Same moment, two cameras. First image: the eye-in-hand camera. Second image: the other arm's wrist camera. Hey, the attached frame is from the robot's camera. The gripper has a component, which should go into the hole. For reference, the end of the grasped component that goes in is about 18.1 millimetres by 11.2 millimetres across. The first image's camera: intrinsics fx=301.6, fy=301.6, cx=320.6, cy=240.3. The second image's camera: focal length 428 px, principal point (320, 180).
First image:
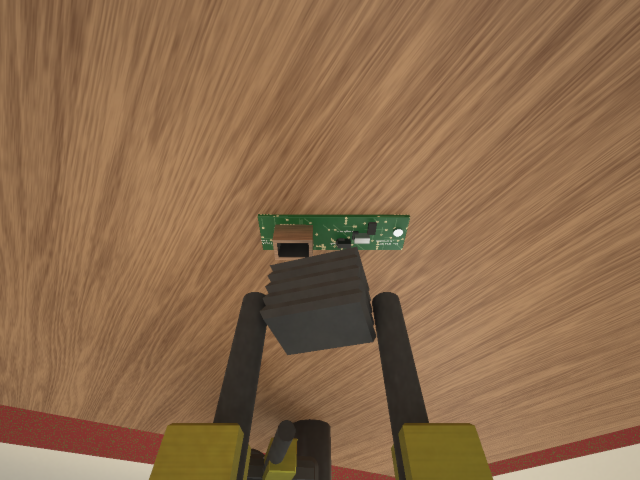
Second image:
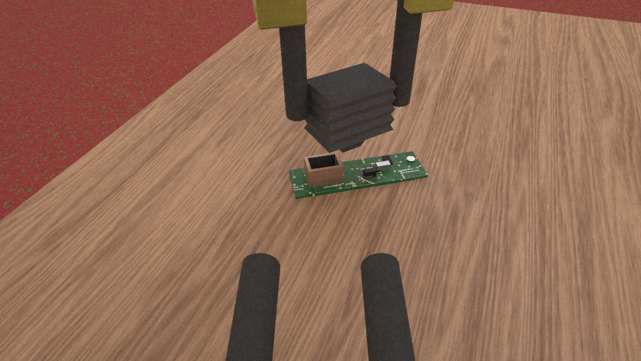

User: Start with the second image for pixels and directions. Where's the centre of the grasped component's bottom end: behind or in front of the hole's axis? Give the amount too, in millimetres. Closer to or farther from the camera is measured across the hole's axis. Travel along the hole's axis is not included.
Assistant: 4.6 mm behind
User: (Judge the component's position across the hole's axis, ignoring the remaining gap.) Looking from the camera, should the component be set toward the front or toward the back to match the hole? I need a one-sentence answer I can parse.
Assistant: It should be set toward the front.
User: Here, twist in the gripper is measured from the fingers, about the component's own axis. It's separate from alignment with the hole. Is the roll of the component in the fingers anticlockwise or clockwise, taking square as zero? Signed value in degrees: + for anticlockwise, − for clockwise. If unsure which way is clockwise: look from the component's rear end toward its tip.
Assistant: 16.6
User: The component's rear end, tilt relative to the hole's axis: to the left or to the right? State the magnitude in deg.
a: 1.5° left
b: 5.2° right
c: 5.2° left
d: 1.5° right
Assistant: a
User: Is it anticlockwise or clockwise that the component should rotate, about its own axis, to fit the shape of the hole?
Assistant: clockwise
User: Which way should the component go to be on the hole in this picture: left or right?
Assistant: left
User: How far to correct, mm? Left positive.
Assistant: 16.1 mm
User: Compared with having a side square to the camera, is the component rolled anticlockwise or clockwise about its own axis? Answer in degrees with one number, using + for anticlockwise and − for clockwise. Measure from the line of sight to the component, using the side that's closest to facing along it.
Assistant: 32.3
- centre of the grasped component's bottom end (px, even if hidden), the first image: (321, 261)
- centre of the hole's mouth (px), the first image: (293, 250)
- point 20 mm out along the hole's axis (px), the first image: (290, 275)
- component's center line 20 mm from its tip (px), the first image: (321, 287)
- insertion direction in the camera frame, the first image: [0.00, -0.66, 0.75]
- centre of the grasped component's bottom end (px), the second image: (348, 146)
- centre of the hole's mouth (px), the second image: (323, 161)
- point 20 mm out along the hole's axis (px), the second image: (323, 136)
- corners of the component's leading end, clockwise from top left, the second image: (335, 146), (353, 139), (360, 146), (342, 152)
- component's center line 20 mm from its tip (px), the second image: (348, 119)
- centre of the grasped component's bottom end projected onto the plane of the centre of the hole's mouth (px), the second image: (347, 157)
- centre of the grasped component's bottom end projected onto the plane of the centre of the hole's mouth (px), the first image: (321, 249)
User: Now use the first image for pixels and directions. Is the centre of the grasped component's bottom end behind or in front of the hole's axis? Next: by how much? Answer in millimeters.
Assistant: 1.4 mm in front
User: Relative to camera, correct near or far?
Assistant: Far
